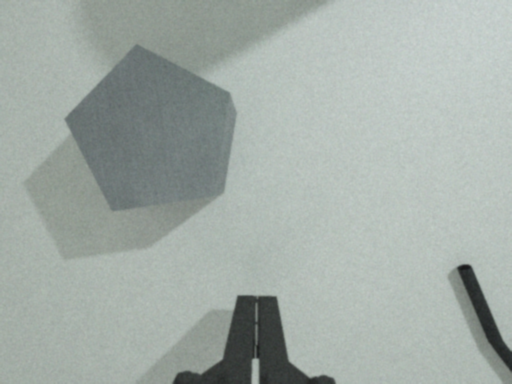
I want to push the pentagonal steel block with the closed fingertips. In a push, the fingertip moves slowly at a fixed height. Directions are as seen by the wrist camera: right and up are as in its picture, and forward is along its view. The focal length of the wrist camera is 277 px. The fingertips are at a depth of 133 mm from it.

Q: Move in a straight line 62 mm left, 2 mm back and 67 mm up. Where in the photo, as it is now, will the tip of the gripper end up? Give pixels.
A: (127, 165)

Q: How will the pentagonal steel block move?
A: It slides, and turns clockwise by about 30° (seen from above).
